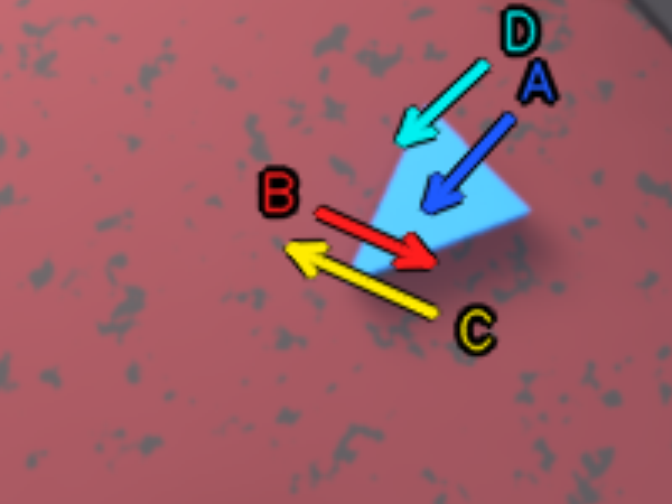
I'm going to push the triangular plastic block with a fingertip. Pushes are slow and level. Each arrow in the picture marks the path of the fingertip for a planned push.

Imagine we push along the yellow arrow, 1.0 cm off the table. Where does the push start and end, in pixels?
From [432, 312] to [292, 248]

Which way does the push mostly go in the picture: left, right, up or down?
left

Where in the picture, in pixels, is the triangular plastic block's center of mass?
[434, 200]

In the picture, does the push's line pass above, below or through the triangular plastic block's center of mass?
Below it

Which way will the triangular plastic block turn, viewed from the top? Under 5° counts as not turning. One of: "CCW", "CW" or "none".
CW
